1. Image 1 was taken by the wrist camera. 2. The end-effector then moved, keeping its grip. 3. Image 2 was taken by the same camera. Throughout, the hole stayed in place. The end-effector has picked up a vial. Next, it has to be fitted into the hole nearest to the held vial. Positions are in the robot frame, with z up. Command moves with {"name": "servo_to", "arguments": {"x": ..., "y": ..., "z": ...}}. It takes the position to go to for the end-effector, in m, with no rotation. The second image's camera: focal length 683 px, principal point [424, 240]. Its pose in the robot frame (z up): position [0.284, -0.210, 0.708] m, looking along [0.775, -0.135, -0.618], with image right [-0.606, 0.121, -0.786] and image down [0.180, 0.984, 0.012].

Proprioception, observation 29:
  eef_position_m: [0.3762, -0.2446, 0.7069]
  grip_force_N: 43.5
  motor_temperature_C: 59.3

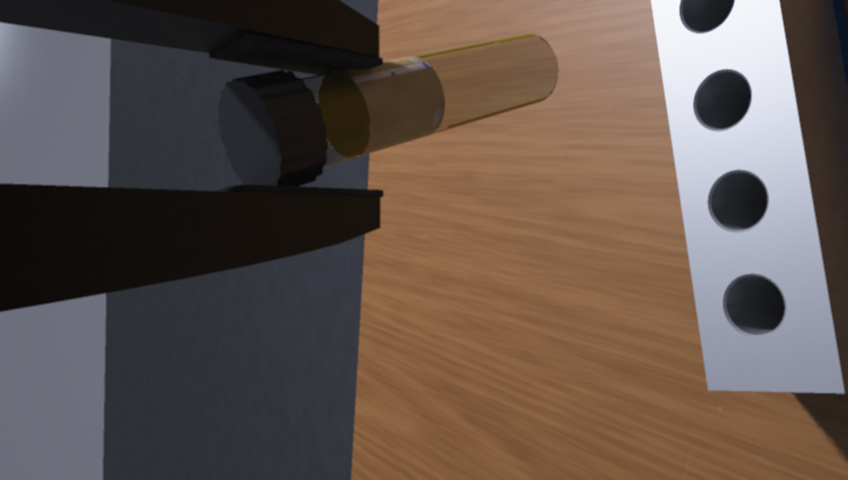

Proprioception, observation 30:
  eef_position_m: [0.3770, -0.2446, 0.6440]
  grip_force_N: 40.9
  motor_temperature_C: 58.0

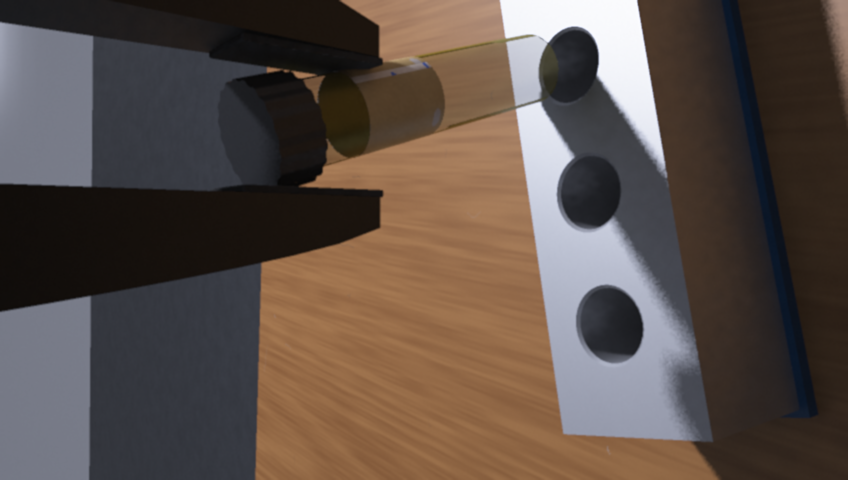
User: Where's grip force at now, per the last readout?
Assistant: 40.9 N
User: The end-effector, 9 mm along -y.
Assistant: {"name": "servo_to", "arguments": {"x": 0.3770, "y": -0.2536, "z": 0.6440}}
